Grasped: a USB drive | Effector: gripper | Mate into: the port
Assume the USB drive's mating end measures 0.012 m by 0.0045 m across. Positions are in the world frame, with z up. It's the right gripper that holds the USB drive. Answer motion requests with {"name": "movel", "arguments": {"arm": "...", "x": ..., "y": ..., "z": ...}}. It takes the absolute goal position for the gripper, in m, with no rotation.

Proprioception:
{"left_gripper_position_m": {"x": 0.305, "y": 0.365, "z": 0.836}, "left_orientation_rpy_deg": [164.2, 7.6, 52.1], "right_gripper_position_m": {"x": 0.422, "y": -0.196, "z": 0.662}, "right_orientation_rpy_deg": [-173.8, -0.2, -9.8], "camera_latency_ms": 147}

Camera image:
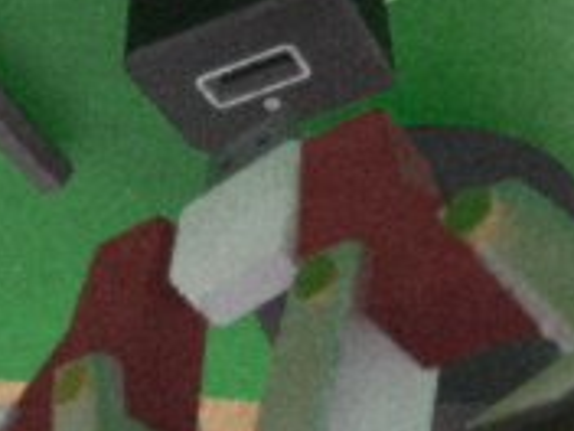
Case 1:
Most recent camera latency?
147 ms

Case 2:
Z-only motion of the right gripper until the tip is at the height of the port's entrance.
{"name": "movel", "arguments": {"arm": "right", "x": 0.422, "y": -0.196, "z": 0.651}}
